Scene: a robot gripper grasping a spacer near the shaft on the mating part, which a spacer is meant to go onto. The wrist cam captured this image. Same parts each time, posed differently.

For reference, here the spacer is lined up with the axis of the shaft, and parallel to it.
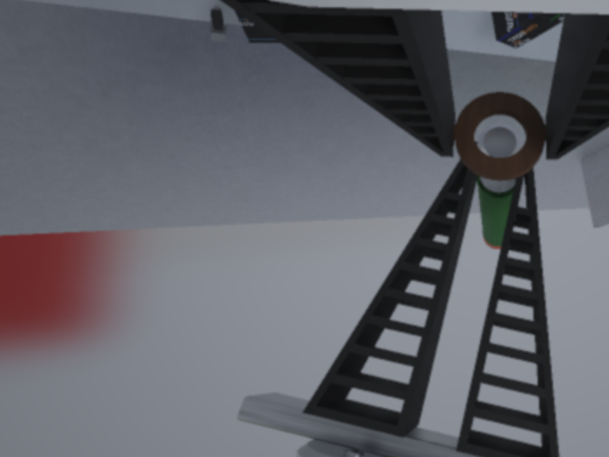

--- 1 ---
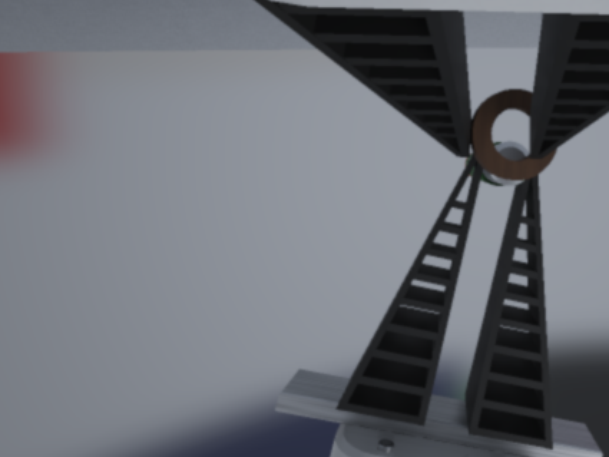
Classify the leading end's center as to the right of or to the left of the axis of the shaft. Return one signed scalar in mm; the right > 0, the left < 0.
-0.1
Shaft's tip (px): (510, 163)

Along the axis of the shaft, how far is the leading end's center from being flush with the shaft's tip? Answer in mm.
Can't tell exactly from nearly end-on: roughly 3 to 19 mm. A look from the side would help.

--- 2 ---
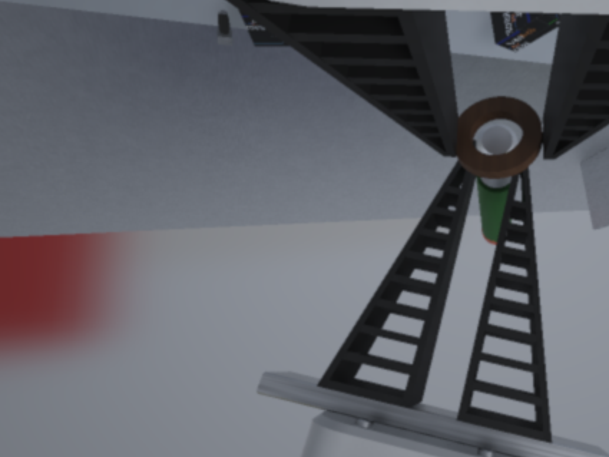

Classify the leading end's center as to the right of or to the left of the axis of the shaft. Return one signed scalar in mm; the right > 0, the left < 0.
0.5
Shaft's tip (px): (497, 140)
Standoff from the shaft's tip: 15.0 mm

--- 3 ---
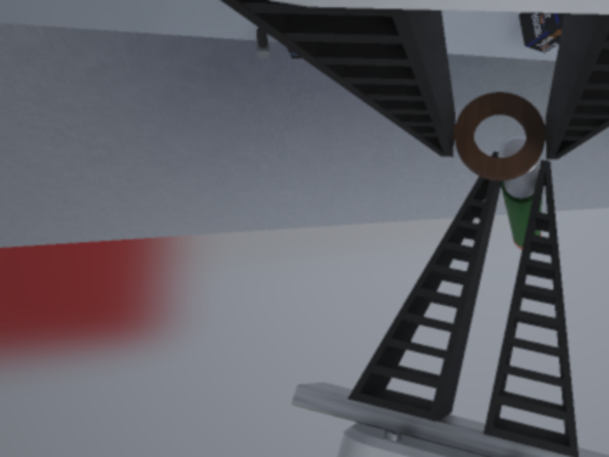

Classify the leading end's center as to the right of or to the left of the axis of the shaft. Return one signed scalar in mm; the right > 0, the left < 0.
-5.3
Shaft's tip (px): (518, 152)
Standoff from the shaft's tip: 17.2 mm

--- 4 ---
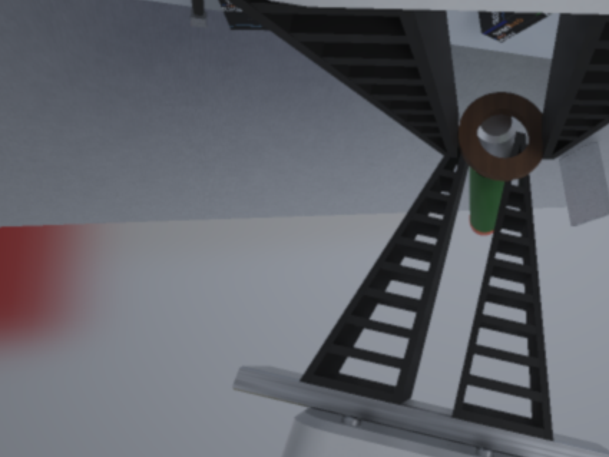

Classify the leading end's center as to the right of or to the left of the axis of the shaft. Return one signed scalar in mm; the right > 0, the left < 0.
2.8
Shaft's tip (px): (495, 120)
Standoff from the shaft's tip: 4.1 mm

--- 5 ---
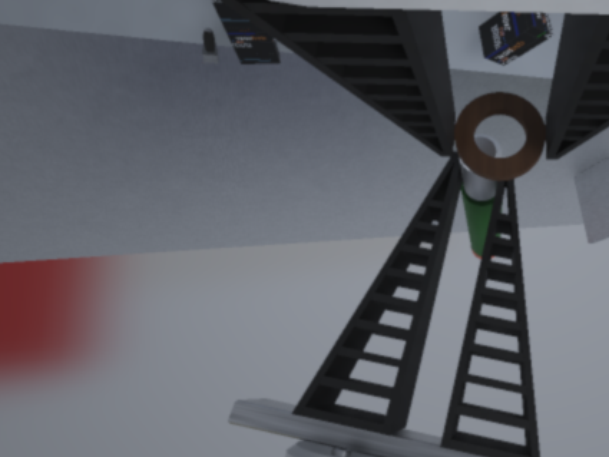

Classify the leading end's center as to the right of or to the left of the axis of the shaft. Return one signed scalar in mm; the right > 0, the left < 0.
6.3
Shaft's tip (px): (480, 151)
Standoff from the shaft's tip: 11.6 mm

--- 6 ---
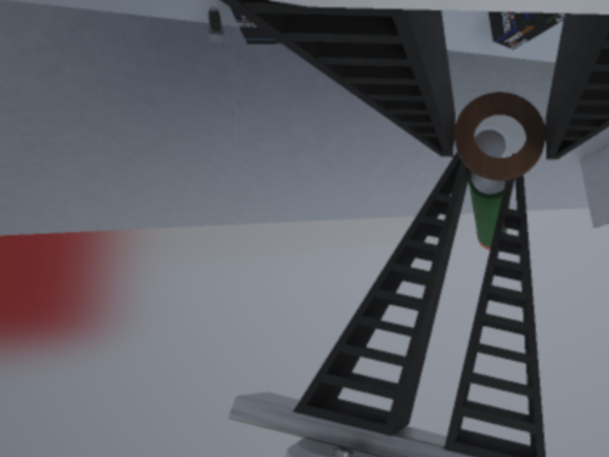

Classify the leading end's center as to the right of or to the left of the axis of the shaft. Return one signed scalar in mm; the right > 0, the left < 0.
3.3
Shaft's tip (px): (489, 144)
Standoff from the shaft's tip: 5.3 mm

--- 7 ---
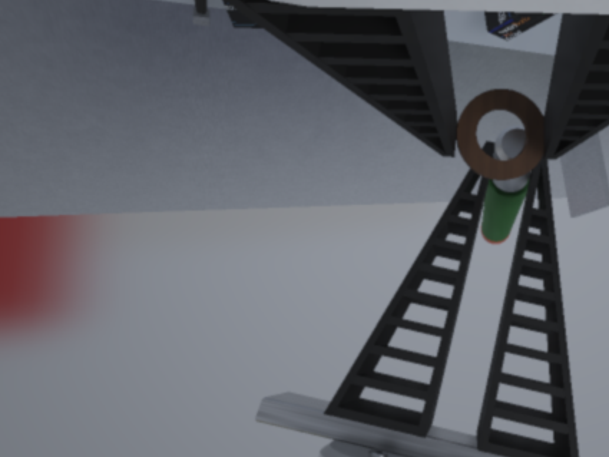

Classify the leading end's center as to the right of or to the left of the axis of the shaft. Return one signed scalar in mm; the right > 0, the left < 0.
-5.8
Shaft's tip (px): (518, 144)
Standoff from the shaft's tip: 3.8 mm
